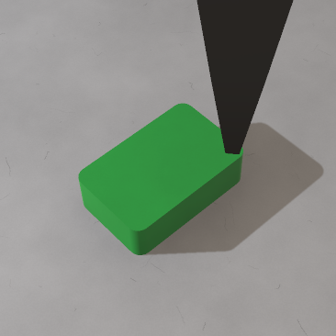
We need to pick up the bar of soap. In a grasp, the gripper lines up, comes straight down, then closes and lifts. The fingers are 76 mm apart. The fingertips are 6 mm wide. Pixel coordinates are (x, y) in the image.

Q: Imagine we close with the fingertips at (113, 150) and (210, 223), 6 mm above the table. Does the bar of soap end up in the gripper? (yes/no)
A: yes
